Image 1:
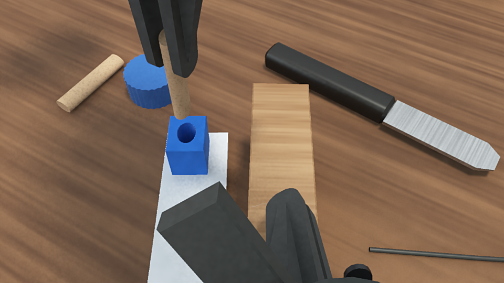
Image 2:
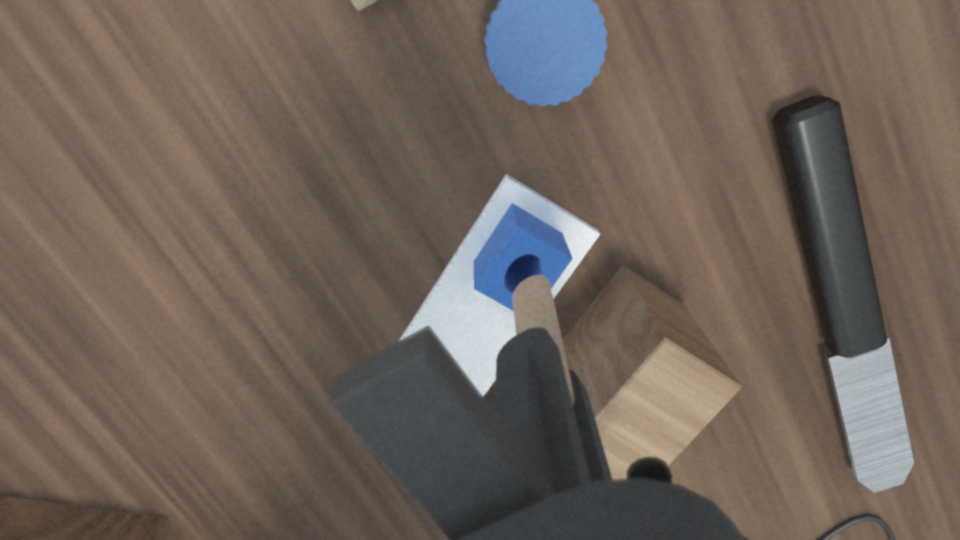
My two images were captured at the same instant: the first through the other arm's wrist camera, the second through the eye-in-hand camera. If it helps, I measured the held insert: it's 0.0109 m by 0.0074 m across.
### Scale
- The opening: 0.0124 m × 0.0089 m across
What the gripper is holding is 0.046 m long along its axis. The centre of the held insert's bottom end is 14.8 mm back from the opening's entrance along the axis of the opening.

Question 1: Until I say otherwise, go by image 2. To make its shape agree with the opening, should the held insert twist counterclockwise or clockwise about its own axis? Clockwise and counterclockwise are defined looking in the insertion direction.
counterclockwise
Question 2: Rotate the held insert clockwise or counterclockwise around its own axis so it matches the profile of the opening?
counterclockwise
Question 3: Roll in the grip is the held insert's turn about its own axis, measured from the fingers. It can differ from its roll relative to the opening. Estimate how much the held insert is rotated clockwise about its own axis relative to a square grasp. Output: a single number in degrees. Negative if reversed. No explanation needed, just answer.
-14
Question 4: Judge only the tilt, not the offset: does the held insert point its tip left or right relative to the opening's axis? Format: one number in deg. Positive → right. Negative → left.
2
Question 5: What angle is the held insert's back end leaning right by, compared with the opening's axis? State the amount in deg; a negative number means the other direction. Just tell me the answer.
-2
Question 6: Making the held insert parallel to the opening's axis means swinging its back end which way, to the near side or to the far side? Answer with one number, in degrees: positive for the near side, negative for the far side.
4
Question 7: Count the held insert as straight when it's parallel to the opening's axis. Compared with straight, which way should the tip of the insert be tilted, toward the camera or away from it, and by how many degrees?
Away from the camera, 4°
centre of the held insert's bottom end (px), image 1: (182, 110)
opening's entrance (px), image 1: (186, 132)
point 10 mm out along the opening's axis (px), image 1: (183, 119)
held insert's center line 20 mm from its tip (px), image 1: (177, 81)
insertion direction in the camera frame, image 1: [0.00, 0.59, 0.81]
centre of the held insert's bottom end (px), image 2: (531, 291)
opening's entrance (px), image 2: (523, 274)
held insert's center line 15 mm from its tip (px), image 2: (535, 322)
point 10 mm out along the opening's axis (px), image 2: (526, 289)
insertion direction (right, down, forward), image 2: [-0.02, -0.36, 0.93]
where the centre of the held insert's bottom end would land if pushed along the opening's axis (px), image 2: (526, 269)
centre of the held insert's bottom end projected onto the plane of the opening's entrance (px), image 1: (186, 129)
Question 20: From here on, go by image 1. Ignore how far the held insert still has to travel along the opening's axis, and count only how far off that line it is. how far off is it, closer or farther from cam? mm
farther, 2 mm
